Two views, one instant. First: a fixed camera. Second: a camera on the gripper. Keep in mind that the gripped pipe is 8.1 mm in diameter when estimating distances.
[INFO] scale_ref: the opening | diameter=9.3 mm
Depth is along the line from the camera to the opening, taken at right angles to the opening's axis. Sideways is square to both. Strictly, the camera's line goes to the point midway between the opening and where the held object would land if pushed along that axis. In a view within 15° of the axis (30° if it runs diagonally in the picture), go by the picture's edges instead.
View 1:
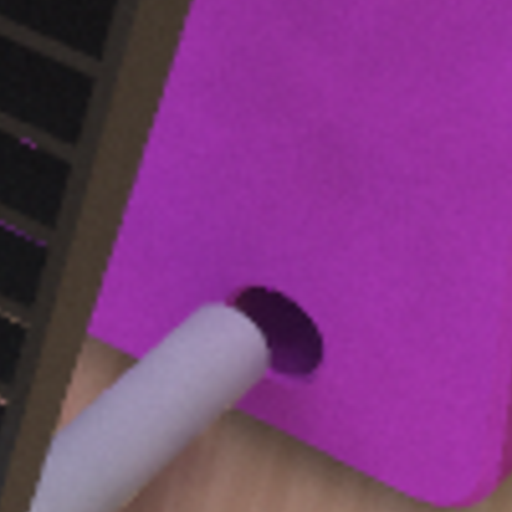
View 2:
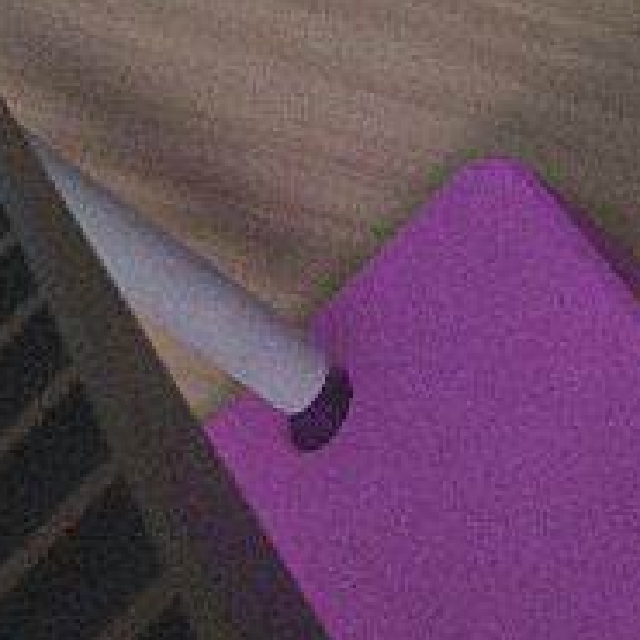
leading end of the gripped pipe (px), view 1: (228, 344)
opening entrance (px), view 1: (273, 335)
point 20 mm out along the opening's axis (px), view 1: (146, 453)
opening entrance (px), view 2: (315, 404)
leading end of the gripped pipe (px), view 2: (299, 375)
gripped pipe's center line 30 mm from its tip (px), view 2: (85, 221)
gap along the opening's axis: 4.5 mm
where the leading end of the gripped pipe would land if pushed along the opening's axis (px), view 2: (330, 399)
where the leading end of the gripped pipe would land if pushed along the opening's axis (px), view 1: (256, 318)
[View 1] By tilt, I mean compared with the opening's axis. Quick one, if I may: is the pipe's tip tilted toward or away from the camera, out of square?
Away
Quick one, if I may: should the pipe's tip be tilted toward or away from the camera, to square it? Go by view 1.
Toward
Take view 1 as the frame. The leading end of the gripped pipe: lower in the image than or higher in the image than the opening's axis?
higher
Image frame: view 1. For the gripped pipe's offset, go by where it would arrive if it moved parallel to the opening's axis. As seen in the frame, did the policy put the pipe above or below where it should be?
Above
